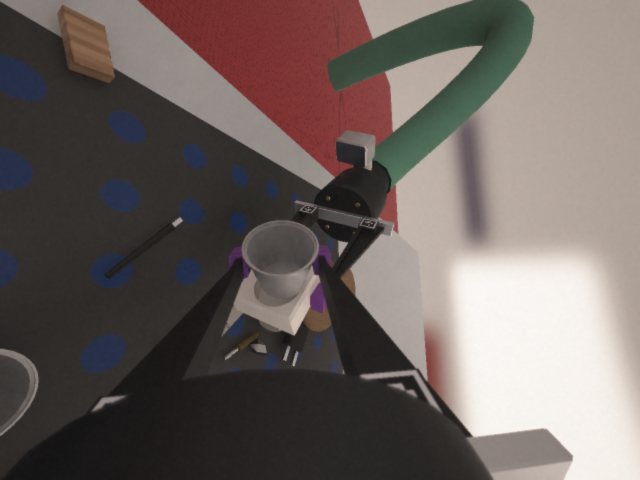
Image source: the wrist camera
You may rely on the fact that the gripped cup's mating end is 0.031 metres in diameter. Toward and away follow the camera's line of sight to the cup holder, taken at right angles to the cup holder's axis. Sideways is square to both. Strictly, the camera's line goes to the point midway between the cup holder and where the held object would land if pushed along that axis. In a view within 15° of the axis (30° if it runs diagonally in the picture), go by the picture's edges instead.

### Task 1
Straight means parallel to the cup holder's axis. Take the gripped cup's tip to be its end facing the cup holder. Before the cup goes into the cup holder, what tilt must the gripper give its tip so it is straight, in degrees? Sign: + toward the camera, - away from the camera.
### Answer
+3.0°
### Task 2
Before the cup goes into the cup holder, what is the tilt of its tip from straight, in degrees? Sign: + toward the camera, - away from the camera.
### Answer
-3.0°
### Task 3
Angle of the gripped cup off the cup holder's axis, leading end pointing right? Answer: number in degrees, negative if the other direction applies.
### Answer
-7.7
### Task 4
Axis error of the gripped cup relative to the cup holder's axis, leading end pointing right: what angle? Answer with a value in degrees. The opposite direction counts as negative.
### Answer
-7.7
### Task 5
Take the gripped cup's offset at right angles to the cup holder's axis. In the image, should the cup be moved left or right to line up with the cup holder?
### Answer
Left
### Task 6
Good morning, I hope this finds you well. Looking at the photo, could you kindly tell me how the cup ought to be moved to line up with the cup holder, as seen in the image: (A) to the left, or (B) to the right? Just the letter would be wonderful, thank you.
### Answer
A
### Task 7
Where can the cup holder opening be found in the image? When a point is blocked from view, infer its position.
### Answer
(277, 285)
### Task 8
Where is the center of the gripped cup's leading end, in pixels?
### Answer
(282, 278)
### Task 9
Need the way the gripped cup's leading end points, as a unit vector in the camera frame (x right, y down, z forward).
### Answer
[-0.07, 0.70, 0.71]
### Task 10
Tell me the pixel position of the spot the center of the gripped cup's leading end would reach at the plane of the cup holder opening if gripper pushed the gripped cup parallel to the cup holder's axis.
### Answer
(283, 282)
